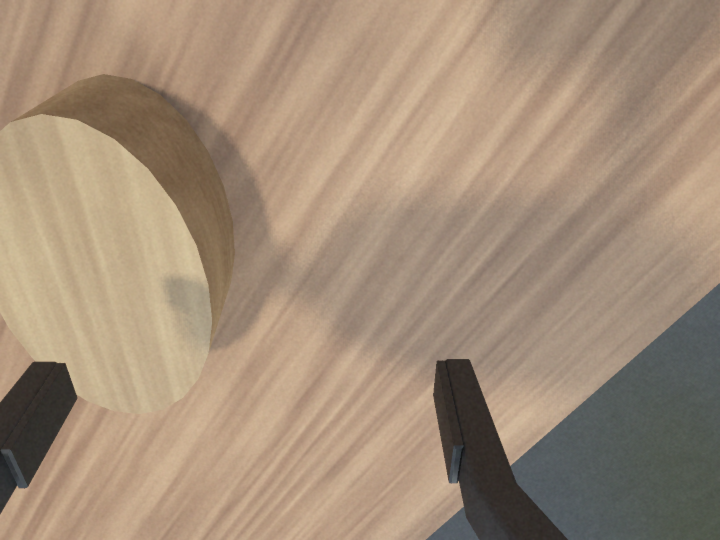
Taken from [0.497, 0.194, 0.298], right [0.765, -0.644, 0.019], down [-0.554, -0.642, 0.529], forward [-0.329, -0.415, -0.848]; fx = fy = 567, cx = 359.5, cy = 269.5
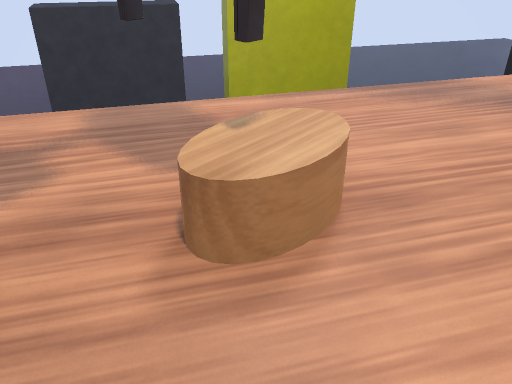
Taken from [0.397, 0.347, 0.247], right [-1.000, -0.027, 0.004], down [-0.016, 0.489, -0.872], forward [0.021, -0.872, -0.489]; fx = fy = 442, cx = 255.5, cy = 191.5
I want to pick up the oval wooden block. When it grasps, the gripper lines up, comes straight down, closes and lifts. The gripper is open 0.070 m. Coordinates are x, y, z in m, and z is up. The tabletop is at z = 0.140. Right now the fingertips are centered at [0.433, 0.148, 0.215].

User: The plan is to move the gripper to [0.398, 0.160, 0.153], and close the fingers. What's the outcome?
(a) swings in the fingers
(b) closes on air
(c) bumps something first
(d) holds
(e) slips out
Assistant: c
